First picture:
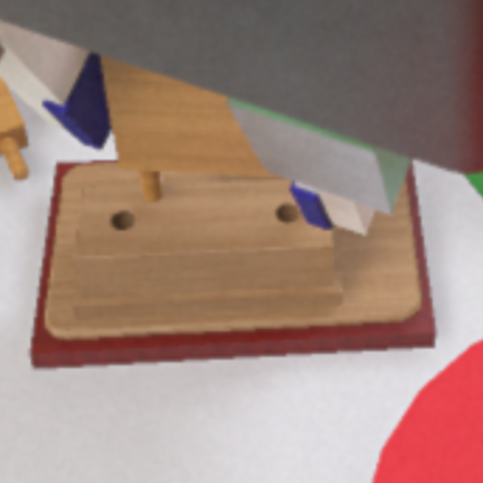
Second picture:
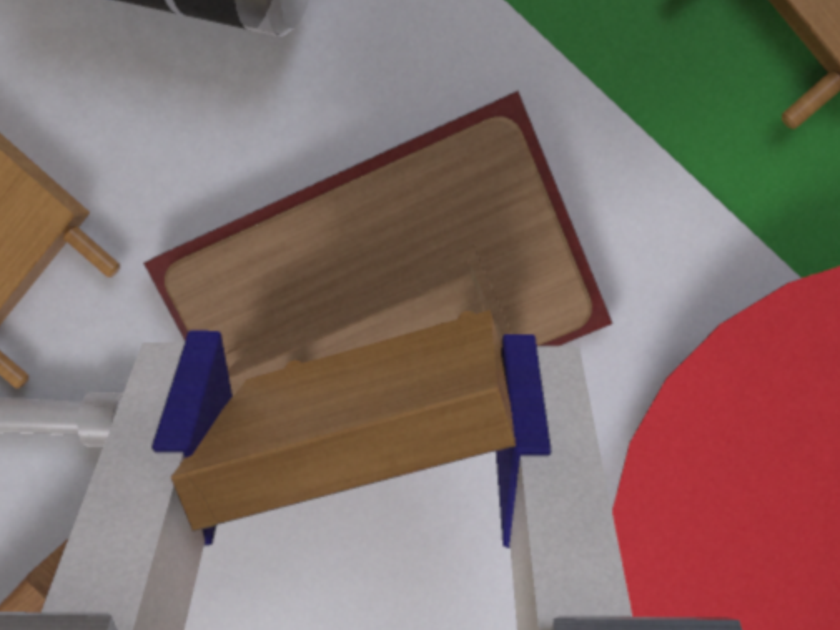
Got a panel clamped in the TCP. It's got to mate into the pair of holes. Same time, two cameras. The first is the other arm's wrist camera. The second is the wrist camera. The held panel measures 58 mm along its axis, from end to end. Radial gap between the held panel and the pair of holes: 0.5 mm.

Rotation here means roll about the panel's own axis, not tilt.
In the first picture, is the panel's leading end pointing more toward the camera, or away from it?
away
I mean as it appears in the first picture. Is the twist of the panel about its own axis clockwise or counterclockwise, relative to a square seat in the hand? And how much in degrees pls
counterclockwise, 18°
